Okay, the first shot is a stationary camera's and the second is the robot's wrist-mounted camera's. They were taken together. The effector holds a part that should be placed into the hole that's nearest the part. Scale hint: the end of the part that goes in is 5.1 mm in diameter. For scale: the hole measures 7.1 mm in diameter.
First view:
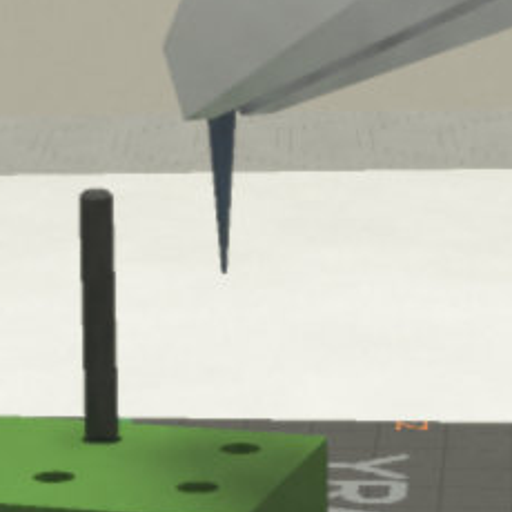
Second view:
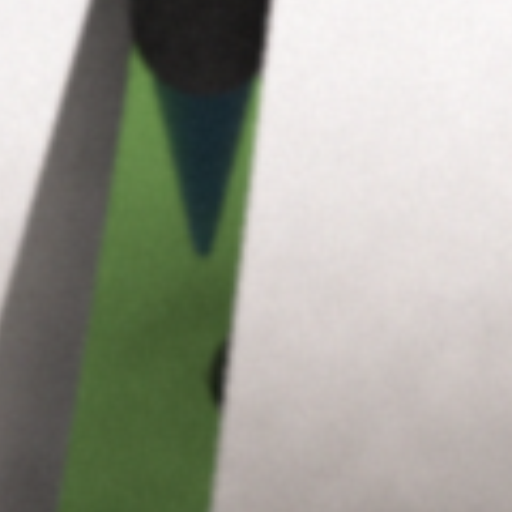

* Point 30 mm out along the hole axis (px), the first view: [237, 275]
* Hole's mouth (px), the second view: [262, 378]
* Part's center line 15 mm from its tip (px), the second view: [203, 147]
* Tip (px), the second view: [203, 249]
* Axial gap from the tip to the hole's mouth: 30.6 mm
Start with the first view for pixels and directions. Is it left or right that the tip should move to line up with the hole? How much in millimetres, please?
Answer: 2.2 mm right
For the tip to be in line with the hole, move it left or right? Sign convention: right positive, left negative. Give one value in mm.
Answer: 2.2
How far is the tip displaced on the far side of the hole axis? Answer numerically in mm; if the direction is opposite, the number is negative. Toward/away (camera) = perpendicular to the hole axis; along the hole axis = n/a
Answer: -1.5
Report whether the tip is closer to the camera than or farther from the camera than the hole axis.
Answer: Closer
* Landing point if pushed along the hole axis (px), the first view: [227, 451]
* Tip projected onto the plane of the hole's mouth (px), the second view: [221, 374]
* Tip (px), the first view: [224, 273]
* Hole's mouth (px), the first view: [240, 448]
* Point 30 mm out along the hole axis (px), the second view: [253, 257]
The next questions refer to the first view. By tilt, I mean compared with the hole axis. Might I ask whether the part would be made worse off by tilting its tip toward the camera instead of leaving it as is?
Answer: Yes
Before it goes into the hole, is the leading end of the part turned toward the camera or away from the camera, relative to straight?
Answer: toward
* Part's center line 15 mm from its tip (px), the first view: [222, 184]
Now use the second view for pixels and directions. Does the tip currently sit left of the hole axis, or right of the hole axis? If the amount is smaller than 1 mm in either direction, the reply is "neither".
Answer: Left
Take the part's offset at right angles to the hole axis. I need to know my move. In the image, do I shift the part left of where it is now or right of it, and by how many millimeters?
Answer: Right of it, 2.6 mm
